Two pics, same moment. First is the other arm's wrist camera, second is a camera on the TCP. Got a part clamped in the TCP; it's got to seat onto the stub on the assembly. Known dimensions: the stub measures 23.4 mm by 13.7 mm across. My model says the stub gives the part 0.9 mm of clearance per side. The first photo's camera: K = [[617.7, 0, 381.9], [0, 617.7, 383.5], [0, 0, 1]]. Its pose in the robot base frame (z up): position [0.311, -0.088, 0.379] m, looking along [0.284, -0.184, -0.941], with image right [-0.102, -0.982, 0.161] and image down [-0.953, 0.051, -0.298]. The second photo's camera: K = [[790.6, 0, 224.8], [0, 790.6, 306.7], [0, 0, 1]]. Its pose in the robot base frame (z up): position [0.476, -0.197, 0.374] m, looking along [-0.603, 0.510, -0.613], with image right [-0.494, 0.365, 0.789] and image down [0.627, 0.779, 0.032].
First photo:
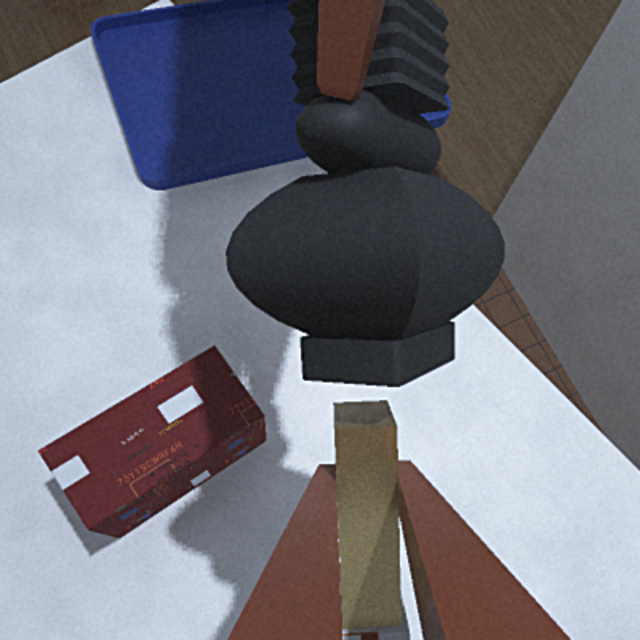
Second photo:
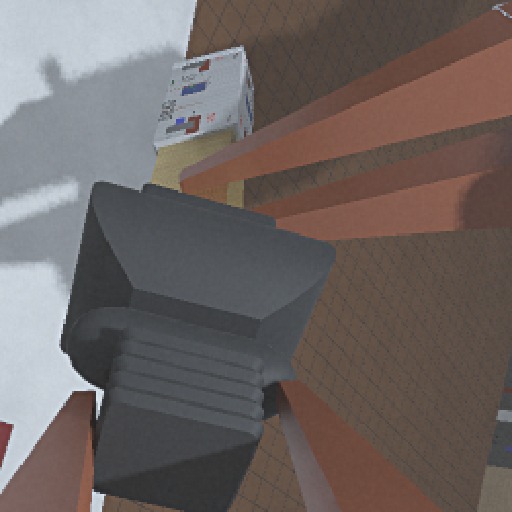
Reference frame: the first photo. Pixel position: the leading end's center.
(383, 369)

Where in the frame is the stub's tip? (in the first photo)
(362, 413)

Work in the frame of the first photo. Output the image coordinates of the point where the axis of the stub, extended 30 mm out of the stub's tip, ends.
(358, 283)

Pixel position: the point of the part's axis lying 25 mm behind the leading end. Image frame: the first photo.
(379, 254)

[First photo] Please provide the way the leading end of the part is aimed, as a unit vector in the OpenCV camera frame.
[0.03, 0.98, 0.21]

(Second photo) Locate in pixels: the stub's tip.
(189, 237)

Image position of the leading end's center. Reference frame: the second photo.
(199, 239)

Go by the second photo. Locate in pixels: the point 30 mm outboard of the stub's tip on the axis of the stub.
(179, 303)

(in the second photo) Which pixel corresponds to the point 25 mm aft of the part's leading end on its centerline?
(191, 298)

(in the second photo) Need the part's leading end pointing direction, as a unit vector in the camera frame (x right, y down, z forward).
[0.04, -0.58, 0.81]

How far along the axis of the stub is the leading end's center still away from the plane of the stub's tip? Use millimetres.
11.2 mm

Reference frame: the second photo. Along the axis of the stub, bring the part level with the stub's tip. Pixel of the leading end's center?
(202, 217)

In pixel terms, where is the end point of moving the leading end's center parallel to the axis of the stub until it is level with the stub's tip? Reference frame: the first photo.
(384, 417)

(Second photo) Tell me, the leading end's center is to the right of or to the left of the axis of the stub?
right

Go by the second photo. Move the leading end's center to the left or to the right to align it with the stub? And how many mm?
2.5 mm left

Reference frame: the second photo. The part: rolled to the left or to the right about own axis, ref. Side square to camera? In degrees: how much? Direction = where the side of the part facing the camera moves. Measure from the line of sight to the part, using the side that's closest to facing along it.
8° right

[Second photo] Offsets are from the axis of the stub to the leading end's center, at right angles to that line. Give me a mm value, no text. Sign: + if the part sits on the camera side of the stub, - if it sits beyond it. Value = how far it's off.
6.2

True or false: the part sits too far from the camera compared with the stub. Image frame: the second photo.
False

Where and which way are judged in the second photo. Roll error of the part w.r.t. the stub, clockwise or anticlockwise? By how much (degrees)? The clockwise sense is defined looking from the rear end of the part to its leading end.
31° clockwise

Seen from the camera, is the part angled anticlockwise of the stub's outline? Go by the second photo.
No

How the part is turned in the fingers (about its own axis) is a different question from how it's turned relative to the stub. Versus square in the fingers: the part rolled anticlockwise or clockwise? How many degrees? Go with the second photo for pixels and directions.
14° clockwise

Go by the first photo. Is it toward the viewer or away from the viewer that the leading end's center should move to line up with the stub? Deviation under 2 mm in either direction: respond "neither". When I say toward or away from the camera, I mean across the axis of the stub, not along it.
away
